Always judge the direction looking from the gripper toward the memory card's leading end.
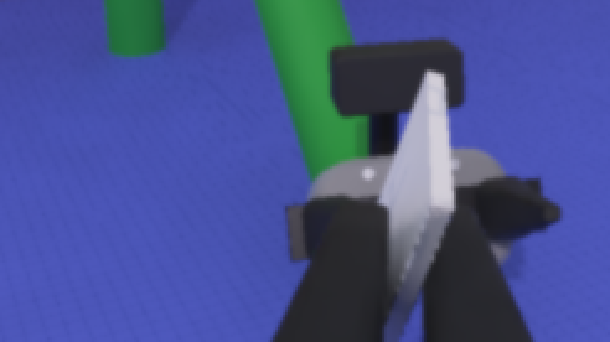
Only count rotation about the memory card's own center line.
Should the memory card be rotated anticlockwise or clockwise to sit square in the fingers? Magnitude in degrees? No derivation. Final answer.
anticlockwise, 18°
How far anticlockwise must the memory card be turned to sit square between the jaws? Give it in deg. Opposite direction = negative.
18
